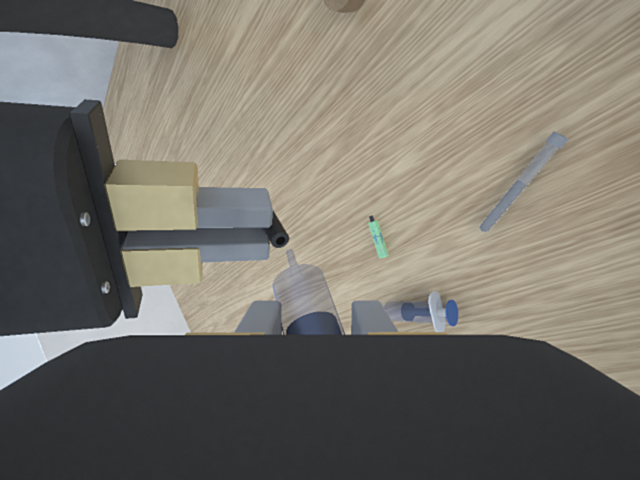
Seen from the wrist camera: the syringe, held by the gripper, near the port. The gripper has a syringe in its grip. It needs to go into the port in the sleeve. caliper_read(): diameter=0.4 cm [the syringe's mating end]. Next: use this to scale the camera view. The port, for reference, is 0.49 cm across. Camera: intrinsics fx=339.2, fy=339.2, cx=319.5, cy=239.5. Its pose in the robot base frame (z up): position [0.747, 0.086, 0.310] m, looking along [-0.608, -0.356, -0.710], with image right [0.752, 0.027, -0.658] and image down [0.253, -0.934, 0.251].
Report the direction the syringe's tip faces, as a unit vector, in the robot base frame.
[-0.79, 0.40, -0.47]

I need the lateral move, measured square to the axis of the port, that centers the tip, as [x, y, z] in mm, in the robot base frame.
[-0.6, -2.8, -0.6]

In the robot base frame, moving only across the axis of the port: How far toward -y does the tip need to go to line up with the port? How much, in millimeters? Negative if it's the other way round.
2.8

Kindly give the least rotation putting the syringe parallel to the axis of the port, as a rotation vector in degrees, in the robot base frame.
[-1, 7, 8]

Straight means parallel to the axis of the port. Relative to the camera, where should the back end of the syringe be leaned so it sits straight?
Toward the camera

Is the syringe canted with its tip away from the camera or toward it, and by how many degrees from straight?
Tip toward the camera, 4°

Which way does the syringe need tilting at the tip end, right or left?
Left

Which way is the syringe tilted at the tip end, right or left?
Right

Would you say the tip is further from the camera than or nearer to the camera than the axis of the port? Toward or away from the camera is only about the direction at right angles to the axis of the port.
Nearer
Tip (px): (289, 251)
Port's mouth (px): (280, 240)
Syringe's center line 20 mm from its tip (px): (300, 287)
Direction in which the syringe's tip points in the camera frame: [-0.27, -0.69, 0.67]
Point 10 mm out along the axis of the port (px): (287, 253)
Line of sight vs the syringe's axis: 48°
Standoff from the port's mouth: 12.0 mm
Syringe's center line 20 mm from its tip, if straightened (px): (306, 281)
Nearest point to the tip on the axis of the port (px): (289, 256)
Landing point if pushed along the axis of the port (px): (280, 235)
